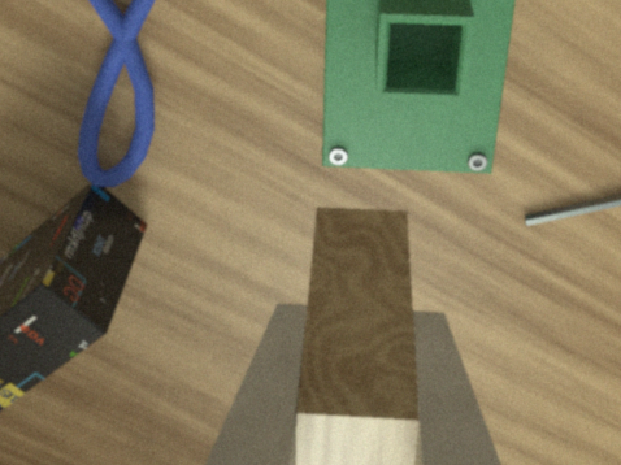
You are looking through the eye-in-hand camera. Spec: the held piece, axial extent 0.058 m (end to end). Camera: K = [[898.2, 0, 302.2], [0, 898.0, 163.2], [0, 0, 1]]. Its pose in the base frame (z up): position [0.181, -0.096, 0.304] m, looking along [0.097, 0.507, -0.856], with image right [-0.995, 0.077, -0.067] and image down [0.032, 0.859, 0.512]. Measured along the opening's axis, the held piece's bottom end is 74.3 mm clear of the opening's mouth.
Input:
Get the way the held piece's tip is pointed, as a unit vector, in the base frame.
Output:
[0.00, 0.00, -1.00]

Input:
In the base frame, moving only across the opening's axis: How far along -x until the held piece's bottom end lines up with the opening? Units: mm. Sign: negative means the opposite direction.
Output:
+17.1

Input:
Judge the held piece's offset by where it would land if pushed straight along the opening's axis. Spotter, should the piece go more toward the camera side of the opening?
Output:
Yes

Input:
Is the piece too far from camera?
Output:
Yes

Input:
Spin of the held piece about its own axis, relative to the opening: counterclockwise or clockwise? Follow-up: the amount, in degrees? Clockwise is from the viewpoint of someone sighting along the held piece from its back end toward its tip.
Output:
0 degrees
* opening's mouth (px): [423, 58]
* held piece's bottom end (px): [359, 245]
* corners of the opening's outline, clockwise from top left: [389, 23], [463, 26], [455, 92], [385, 89]
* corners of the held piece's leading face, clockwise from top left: [316, 206], [407, 210], [401, 282], [315, 278]
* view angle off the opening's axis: 24 degrees
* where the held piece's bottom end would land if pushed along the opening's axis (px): [363, 91]
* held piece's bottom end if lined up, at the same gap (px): [440, 206]
